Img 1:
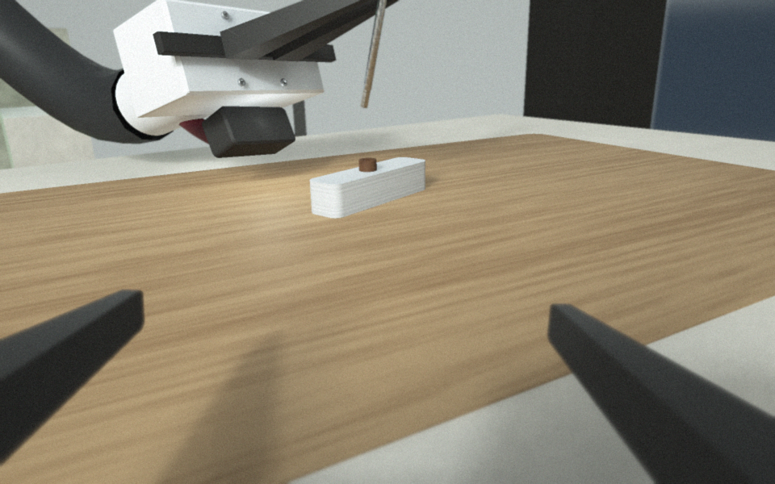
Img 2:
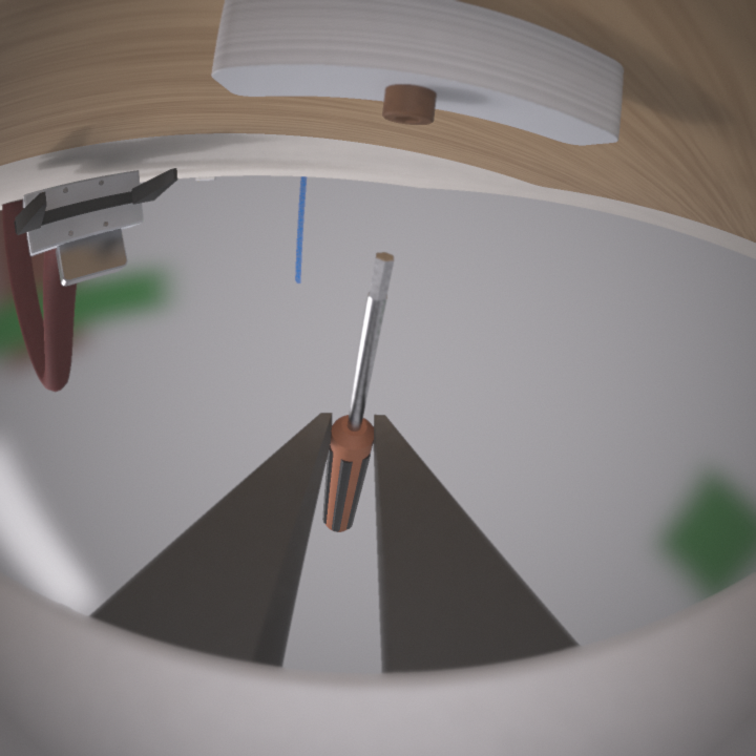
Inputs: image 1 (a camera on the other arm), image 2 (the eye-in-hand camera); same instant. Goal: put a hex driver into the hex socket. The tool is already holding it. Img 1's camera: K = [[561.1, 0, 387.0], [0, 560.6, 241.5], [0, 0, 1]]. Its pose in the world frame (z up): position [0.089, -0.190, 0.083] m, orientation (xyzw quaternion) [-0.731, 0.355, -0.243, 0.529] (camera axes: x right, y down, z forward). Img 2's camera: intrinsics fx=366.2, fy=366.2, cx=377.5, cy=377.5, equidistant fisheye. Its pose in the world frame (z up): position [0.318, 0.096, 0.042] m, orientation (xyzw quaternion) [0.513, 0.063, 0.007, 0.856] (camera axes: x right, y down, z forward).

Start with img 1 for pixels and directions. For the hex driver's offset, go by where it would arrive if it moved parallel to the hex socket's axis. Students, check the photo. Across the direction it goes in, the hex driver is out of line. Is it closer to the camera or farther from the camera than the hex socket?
Closer
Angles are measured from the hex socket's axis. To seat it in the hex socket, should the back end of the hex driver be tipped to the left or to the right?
left
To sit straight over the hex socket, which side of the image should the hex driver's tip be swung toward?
Right
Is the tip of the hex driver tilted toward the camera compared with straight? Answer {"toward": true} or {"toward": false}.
{"toward": false}
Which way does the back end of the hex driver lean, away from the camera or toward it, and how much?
Toward the camera, 13 degrees.
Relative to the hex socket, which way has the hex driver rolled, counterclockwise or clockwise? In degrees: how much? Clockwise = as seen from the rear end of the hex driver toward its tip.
4° counterclockwise
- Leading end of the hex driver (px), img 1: [364, 106]
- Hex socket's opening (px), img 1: [367, 159]
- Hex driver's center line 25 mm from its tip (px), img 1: [371, 61]
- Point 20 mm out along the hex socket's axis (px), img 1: [366, 123]
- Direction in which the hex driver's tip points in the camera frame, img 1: [-0.19, 0.84, 0.51]
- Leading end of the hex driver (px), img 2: [385, 255]
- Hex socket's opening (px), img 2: [407, 119]
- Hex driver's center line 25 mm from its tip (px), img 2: [368, 346]
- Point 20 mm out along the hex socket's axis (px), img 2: [397, 212]
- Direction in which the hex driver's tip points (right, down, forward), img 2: [0.15, -0.70, -0.70]
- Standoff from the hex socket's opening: 29 mm
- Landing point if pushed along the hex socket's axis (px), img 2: [400, 118]
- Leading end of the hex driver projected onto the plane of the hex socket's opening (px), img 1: [365, 159]
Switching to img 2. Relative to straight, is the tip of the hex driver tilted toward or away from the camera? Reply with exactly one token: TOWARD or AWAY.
TOWARD
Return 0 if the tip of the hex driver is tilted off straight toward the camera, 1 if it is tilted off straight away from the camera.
0
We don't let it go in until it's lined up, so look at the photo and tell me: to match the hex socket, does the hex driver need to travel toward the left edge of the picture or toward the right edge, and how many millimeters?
Toward the right edge, 1 mm
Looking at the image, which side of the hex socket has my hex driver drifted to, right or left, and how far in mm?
Left, 1 mm
